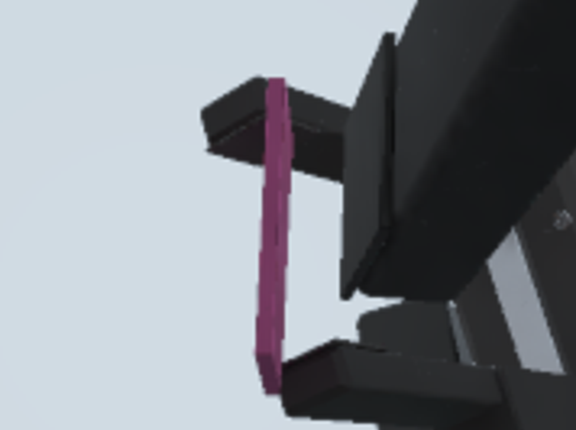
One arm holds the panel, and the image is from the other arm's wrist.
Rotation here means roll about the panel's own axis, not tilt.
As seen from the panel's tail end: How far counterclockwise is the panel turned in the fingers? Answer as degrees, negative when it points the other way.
17.8
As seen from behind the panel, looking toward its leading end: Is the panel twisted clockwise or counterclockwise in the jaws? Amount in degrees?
17.8° counterclockwise
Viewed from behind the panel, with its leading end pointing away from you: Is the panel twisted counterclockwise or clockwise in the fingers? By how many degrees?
17.8° counterclockwise
